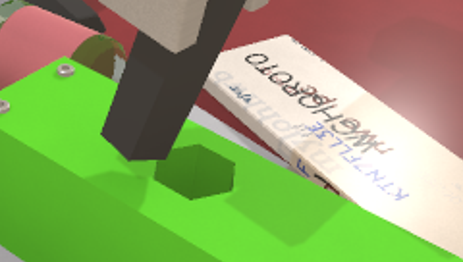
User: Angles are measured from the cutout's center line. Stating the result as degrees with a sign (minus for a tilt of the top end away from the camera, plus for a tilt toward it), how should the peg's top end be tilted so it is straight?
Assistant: -10.6°
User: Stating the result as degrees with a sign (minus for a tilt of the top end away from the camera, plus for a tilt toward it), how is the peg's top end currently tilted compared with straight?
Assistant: +10.6°
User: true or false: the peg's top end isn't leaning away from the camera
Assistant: true
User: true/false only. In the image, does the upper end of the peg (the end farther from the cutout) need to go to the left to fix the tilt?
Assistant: true
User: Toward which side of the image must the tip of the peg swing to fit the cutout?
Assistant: Right
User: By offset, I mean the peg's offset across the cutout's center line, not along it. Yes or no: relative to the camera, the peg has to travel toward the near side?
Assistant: Yes
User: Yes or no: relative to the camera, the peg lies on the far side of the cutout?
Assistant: Yes
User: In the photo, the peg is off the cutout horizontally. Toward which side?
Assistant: The left side
